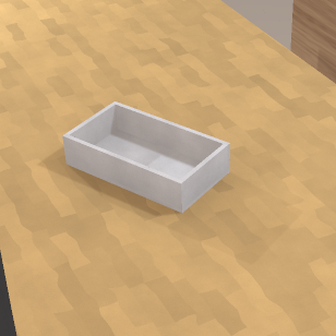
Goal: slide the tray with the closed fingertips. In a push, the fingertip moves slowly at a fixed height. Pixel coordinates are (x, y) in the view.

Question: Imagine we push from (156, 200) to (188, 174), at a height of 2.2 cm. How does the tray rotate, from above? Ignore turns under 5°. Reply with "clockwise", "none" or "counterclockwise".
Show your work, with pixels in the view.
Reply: In the view, it goes mostly right.
The center of mass is at (146, 158). Projected to the push's height, it's at (146, 146).
The push's line passes below the center of mass.
Pushing right, below the center of mass, turns it counterclockwise.
Answer: counterclockwise
